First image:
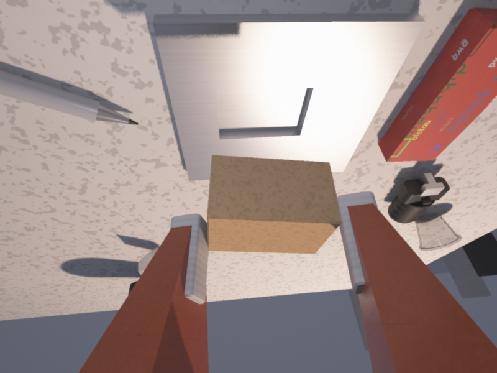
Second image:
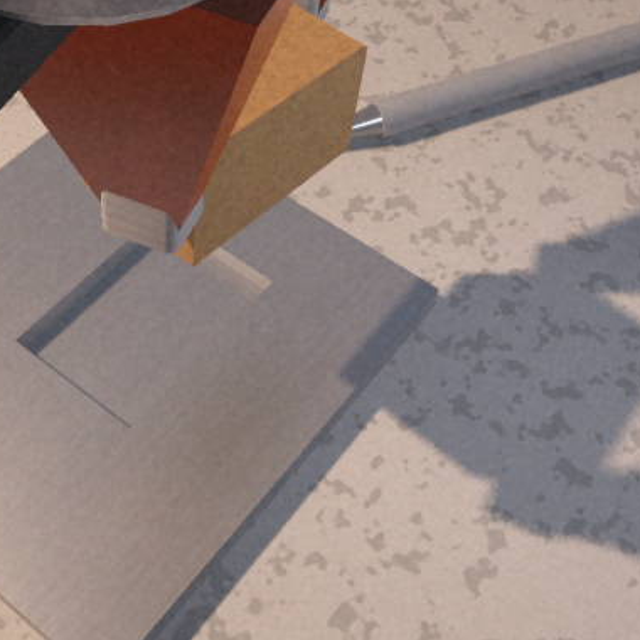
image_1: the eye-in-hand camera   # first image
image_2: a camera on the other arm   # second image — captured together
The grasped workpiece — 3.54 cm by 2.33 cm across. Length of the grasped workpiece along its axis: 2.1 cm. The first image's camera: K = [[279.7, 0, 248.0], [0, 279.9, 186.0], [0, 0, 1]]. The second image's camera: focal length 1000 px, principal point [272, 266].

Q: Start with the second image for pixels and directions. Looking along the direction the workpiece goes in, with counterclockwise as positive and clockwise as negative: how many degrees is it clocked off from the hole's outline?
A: -4°
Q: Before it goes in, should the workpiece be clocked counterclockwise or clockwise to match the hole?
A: counterclockwise
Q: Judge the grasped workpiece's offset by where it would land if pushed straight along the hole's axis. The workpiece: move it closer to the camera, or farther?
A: Farther
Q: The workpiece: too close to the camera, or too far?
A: Too close
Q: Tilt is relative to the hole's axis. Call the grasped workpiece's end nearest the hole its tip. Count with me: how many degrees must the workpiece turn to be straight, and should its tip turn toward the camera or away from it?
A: 4 degrees, away from the camera.
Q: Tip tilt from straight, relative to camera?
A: 4° toward the camera.
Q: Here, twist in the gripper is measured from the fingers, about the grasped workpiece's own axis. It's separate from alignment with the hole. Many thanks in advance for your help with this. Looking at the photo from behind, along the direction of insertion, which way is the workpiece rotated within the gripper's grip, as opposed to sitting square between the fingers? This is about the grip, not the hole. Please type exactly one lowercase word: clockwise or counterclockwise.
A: clockwise
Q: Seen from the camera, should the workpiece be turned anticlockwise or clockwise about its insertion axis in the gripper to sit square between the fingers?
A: Anticlockwise
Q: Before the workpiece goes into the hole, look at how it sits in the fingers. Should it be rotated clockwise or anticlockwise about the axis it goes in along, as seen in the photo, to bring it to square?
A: It should be rotated anticlockwise.
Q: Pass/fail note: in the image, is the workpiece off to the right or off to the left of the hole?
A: Off to the right
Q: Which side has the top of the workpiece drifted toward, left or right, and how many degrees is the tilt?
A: Right, 4°
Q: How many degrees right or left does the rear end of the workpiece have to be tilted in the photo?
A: 4° left.
